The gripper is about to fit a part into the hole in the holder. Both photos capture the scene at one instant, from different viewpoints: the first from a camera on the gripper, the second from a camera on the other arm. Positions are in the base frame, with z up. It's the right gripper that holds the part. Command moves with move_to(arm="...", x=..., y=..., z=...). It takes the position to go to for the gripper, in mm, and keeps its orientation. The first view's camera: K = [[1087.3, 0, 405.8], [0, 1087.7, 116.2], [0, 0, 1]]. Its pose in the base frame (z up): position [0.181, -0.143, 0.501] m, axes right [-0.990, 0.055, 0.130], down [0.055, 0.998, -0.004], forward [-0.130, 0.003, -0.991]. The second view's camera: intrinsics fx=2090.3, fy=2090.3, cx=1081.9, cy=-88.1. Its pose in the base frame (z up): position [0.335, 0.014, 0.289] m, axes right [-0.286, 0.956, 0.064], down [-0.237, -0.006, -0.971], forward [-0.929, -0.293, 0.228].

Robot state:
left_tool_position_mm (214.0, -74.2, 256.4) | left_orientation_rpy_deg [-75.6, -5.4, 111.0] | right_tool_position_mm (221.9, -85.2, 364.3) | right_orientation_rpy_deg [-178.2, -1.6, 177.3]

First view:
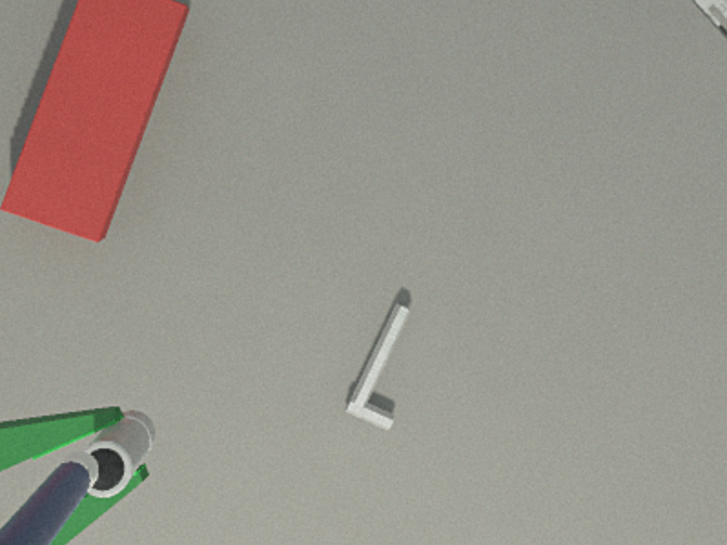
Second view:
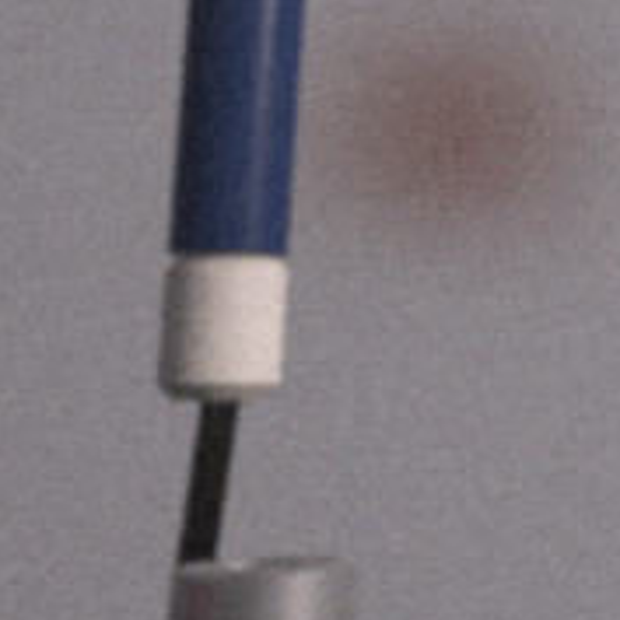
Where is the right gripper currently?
(221.9, -85.2, 364.3)
